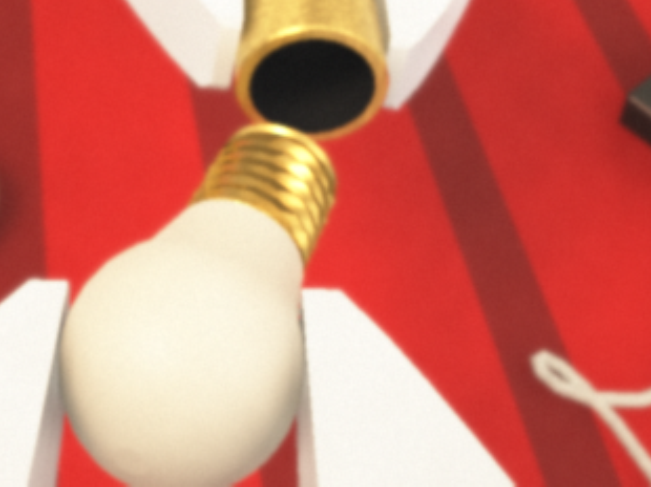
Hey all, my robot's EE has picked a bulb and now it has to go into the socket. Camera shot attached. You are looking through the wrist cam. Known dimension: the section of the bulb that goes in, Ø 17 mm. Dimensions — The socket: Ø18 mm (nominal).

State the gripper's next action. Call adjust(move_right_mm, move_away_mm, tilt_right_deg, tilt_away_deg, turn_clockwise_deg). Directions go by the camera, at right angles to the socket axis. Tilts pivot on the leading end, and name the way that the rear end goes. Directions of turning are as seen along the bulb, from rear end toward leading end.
adjust(5.3, -5.7, 20, 8, 0)

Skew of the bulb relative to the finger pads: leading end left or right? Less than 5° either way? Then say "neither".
Right

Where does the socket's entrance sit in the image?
(312, 87)

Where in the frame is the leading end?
(279, 171)

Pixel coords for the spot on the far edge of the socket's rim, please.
(315, 134)

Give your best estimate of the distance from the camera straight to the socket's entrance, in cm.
15.7 cm

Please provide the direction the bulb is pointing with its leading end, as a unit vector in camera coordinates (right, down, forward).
[0.36, -0.47, 0.81]

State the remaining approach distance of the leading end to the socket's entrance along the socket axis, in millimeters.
10 mm

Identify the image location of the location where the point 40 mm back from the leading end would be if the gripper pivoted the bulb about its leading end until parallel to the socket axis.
(294, 442)

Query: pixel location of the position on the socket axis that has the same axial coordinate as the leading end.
(317, 138)

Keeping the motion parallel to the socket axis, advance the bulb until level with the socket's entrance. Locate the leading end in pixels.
(277, 120)
